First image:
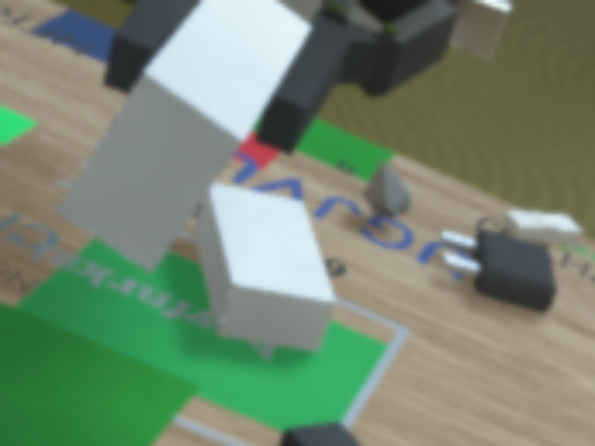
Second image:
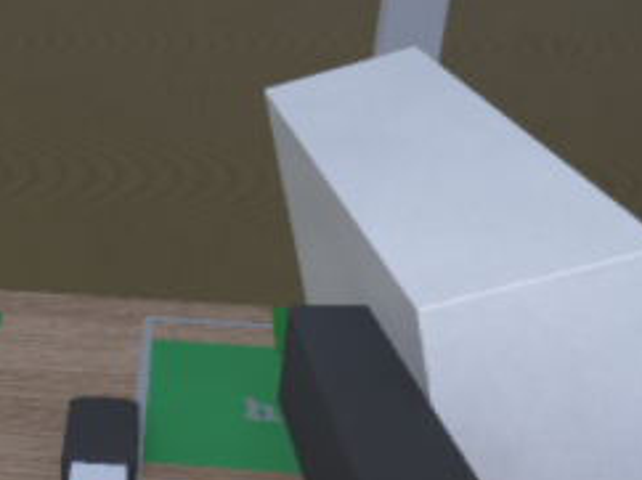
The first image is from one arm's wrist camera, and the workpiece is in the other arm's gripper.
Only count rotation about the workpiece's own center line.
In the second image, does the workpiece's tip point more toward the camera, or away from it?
Away
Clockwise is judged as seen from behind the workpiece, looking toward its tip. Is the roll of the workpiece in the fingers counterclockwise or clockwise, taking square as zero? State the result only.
Counterclockwise
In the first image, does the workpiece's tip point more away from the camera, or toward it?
Toward
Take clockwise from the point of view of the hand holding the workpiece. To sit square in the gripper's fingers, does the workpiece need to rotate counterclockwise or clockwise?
Clockwise
